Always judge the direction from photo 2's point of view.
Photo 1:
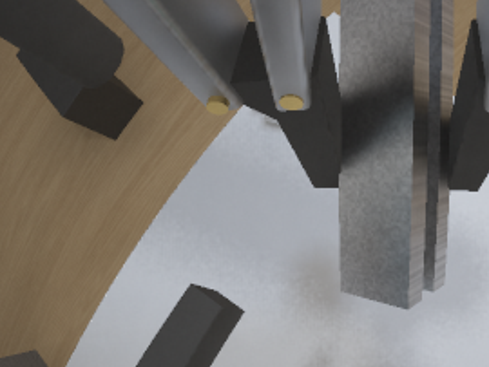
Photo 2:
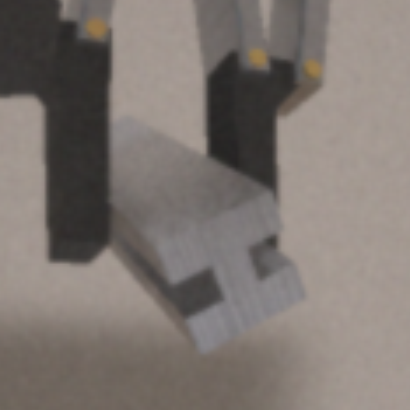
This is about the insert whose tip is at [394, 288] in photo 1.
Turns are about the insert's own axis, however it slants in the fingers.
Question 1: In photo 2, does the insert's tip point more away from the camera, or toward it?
toward
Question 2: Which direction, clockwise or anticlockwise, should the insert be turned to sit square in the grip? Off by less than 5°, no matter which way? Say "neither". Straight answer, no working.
clockwise
